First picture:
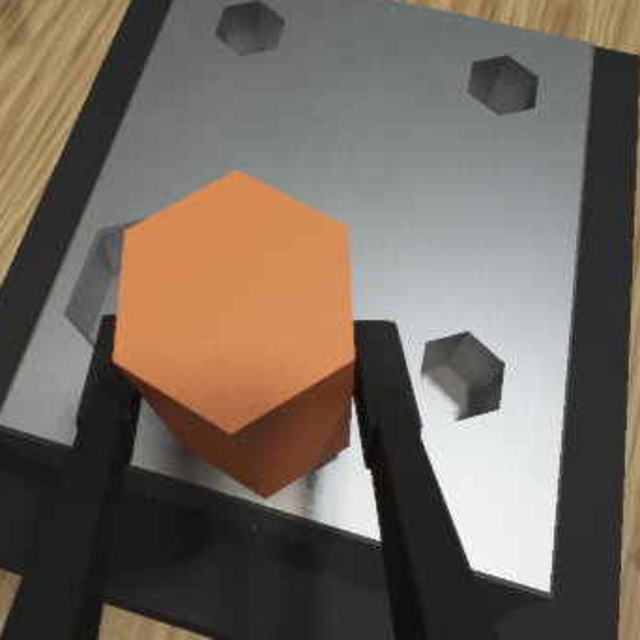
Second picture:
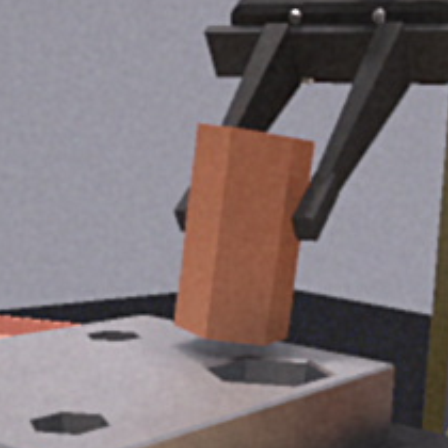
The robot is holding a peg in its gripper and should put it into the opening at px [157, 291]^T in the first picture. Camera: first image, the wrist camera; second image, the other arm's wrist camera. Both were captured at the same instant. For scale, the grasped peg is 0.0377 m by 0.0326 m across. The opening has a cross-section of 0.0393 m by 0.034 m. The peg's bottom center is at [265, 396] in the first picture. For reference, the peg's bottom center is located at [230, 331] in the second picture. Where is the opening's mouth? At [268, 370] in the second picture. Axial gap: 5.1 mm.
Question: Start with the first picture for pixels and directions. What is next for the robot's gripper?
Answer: Tilt the peg's top 6 degrees right, pivoting on its bottom. Twist it 15 degrees clockwise, as seen from its top. Shift the peg 21 mm left and 26 mm away from the camera. Then guide it straight in.
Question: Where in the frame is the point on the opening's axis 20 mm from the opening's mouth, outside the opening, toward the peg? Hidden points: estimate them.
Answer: [150, 255]
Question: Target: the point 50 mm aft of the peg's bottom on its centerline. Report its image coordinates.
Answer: [243, 323]
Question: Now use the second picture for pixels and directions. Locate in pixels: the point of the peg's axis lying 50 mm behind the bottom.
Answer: [250, 179]
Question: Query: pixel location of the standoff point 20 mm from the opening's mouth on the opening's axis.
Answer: [270, 304]
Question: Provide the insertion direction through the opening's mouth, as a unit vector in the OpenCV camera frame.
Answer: [-0.05, 0.97, 0.25]
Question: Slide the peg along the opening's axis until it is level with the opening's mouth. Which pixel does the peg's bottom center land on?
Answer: [230, 346]
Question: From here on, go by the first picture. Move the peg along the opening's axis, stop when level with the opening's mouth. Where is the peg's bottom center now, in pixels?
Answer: [265, 403]
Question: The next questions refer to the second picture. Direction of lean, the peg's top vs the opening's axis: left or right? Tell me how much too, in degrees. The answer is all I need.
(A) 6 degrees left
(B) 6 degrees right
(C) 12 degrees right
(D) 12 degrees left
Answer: B
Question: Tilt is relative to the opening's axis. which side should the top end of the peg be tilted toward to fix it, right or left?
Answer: left
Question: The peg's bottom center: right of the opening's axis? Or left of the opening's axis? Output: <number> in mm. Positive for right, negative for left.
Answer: -12
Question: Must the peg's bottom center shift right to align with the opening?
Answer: Yes
